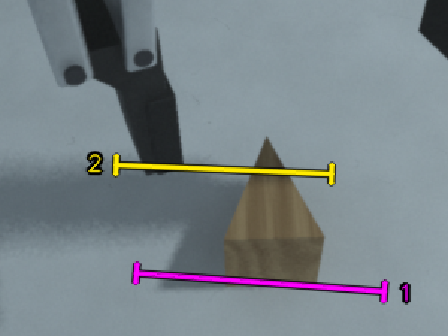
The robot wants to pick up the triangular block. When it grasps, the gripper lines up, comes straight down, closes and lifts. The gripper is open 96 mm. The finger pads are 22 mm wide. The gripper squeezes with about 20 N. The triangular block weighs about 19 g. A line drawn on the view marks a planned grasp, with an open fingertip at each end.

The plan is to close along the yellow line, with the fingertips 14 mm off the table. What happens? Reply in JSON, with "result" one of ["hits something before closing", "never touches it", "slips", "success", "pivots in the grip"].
{"result": "success"}
